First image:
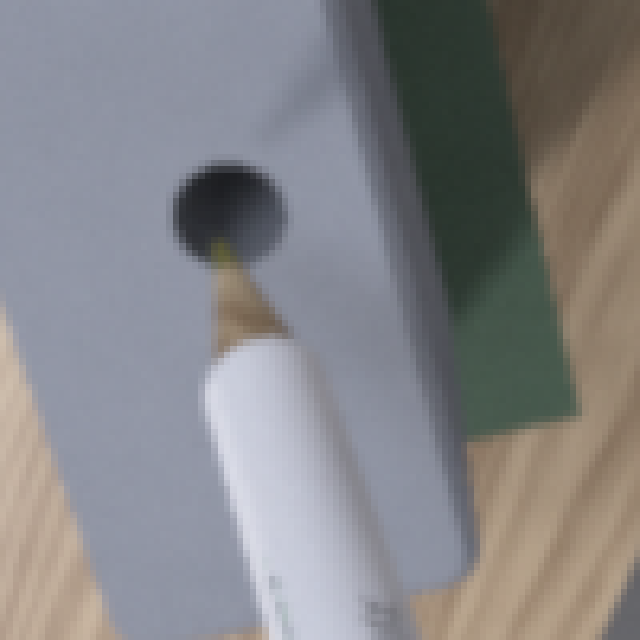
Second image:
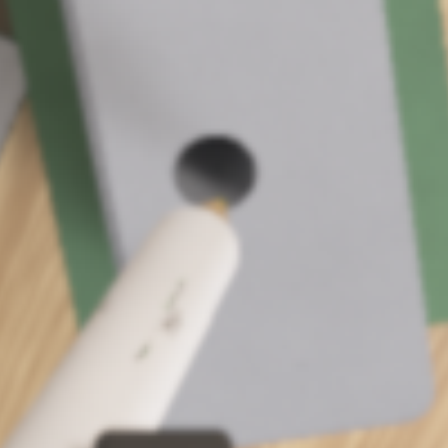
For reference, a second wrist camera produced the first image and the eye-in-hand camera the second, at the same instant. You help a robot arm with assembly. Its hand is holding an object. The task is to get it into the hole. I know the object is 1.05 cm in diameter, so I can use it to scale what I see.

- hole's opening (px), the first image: [229, 216]
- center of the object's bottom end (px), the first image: [220, 245]
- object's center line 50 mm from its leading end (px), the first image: [329, 590]
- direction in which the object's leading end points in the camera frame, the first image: [-0.20, -0.54, 0.82]
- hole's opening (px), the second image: [215, 173]
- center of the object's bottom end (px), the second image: [221, 202]
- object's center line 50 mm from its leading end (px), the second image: [152, 318]
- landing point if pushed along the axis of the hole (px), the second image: [218, 178]
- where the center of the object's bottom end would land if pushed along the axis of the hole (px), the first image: [224, 209]
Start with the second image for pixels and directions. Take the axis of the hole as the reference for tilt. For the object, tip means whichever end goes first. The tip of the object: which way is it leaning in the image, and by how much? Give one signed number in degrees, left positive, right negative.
-10°
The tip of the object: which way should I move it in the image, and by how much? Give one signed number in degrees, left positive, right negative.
10°
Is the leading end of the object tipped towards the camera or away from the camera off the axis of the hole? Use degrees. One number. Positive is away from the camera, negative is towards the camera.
10
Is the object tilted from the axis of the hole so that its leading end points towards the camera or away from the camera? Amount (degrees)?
away, 10°
